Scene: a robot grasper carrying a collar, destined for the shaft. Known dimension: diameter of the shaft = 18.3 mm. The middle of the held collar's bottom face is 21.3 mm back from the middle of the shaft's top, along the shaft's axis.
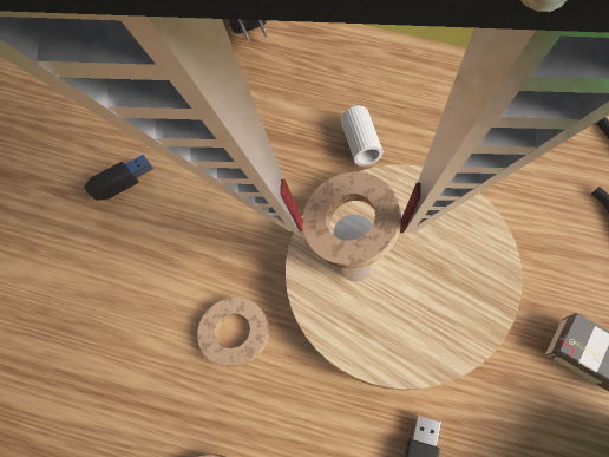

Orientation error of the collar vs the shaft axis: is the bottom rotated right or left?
Right

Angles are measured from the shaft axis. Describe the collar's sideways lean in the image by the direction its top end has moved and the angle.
Left, 12°

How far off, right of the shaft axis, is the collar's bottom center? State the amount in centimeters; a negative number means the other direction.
0.00

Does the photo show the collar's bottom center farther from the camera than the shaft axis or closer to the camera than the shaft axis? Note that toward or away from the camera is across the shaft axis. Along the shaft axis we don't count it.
Closer
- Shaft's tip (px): (354, 232)
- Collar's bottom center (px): (353, 223)
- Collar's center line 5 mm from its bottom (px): (350, 217)
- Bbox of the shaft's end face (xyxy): [333, 214, 374, 251]
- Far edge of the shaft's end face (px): (353, 214)
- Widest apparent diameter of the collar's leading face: 96 px
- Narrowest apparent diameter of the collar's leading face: 86 px
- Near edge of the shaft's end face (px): (354, 252)
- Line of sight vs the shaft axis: 25°
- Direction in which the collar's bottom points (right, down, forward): [0.18, 0.26, 0.95]
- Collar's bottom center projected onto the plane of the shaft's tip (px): (354, 244)
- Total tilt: 12°
